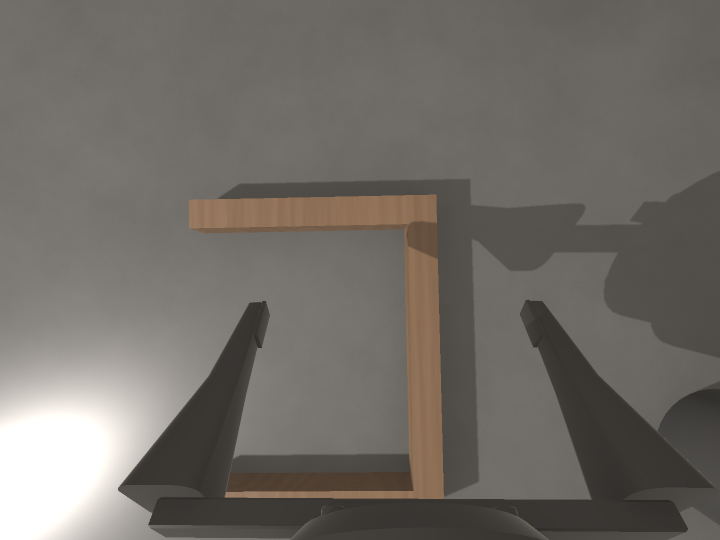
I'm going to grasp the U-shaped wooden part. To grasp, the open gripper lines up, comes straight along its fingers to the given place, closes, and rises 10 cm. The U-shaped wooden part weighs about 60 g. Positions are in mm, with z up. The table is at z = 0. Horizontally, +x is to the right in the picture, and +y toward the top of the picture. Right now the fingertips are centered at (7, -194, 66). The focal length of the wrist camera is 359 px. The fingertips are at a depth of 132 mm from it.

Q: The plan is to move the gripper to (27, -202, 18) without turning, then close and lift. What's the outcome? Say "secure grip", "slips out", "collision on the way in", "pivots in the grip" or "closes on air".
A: secure grip
